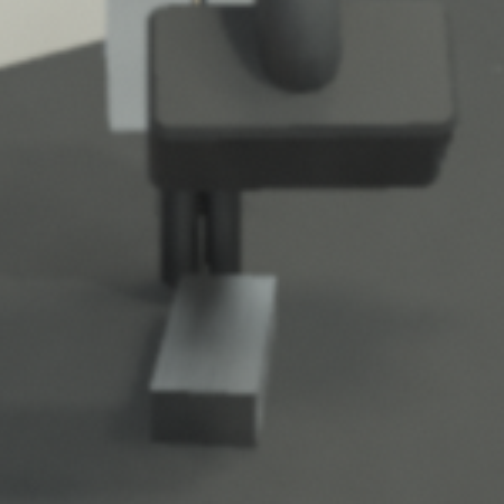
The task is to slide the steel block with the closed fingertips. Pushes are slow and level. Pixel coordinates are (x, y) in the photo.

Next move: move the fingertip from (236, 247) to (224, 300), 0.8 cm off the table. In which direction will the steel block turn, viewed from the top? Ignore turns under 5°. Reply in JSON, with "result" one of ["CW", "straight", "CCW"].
{"result": "straight"}

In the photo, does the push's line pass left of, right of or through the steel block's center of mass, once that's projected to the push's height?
Through it

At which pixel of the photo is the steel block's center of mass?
(216, 356)

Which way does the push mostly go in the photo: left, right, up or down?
down
